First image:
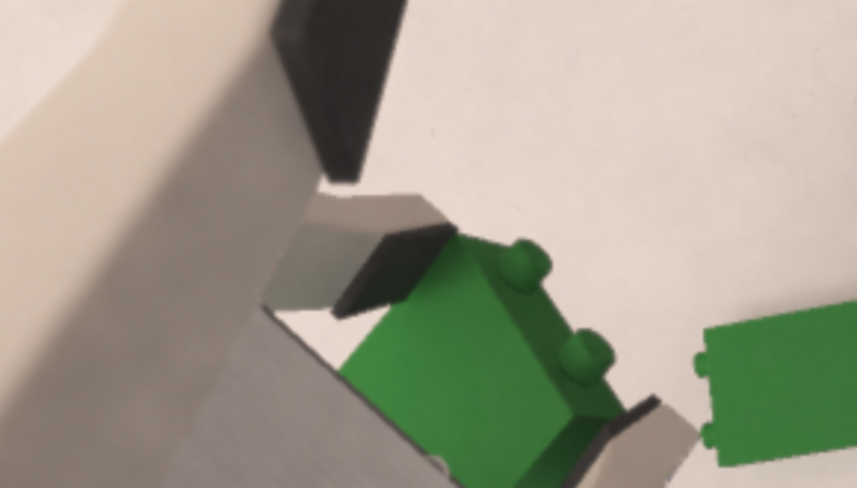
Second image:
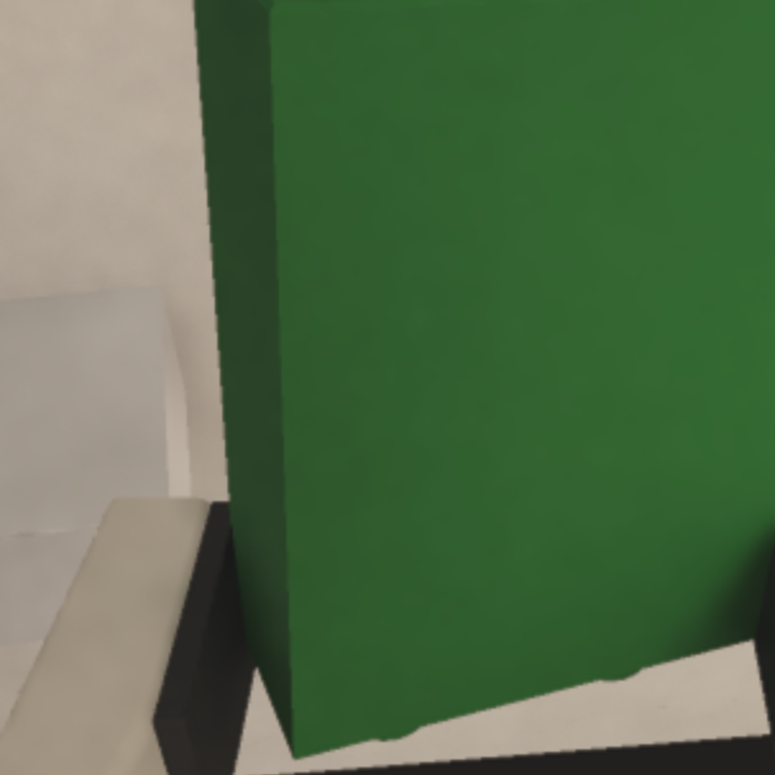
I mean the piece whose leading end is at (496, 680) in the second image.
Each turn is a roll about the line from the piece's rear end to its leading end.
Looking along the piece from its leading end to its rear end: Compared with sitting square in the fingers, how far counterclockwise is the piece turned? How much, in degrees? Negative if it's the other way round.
-24
